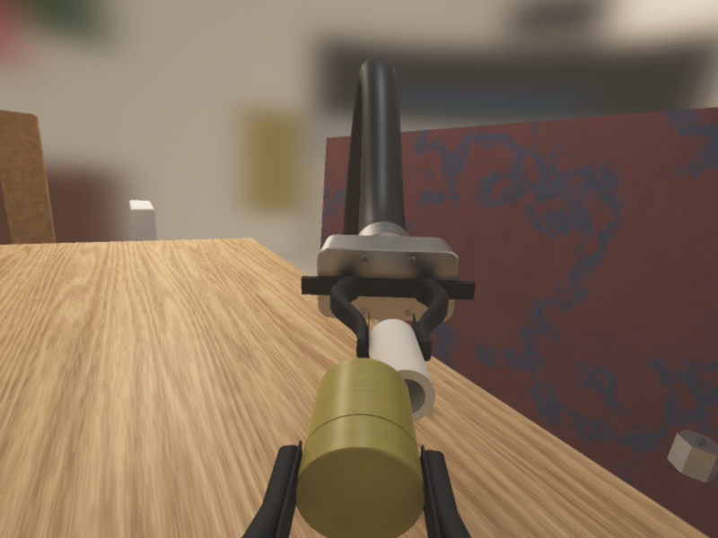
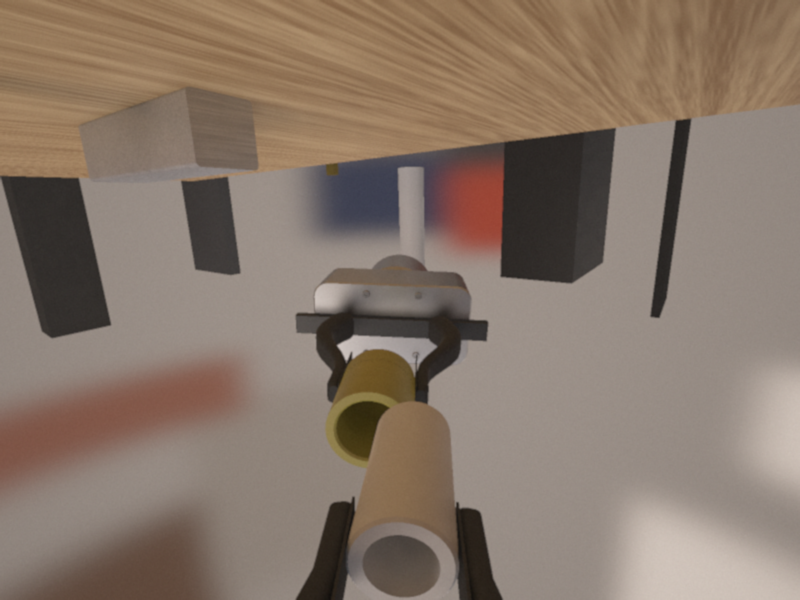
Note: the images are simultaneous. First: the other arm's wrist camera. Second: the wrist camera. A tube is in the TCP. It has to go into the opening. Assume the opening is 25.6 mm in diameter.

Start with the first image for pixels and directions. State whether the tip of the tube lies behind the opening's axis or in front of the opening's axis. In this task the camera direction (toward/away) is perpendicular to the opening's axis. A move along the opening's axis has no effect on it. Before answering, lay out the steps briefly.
Tip at (404, 397), opening at (362, 398)
Gap along the axis ≈ 11.7 mm
Pushed straight in, it lands at (407, 418)
Its miss has a component of 22.1 px away from the viewer
Scale that way ≈ 2.26 px/mm
Offset = 22.1 / 2.26 = 9.8 mm
Answer: behind
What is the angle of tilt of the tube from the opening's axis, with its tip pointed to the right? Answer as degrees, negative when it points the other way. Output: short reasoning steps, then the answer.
Tip at (404, 397)
30 mm back along its center line: (395, 358)
If it were straight, that would be at (398, 356)
The difference has a component of 2.6 px to the left
At about 2.07 px/mm, that's 2.6 / 2.07 = 1.3 mm
Its rear end leans asin(1.3 / 30) = 2° that way, so its tip points to the right
Answer: 2
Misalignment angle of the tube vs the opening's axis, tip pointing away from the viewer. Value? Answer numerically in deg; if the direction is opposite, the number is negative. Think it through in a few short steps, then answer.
Tip at (404, 397)
30 mm back along its center line: (395, 358)
If it were straight, that would be at (398, 356)
The difference has a component of 1.9 px away from the viewer
At about 1.8 px/mm, that's 1.9 / 1.8 = 1.1 mm
Its rear end leans asin(1.1 / 30) = 2° that way, so its tip points toward the viewer
Answer: -2
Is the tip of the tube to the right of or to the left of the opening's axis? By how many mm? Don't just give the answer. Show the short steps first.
Tip at (404, 397), opening at (362, 398)
Gap along the axis ≈ 11.7 mm
Pushed straight in, it lands at (407, 418)
Its miss has a component of 43.1 px to the right
Scale that way ≈ 2.74 px/mm
Offset = 43.1 / 2.74 = 15.7 mm
Answer: 15.7 mm right
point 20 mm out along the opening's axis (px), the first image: (363, 366)
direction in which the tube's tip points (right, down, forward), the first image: [0.02, 0.27, -0.96]
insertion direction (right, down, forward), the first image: [-0.02, 0.31, -0.95]
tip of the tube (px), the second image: (413, 434)
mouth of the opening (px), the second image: (369, 431)
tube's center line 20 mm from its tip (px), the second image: (409, 475)
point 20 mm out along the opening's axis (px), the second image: (361, 469)
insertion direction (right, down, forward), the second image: [0.04, -0.29, 0.96]
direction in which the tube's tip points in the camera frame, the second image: [0.08, -0.25, 0.96]
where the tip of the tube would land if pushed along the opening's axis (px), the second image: (414, 414)
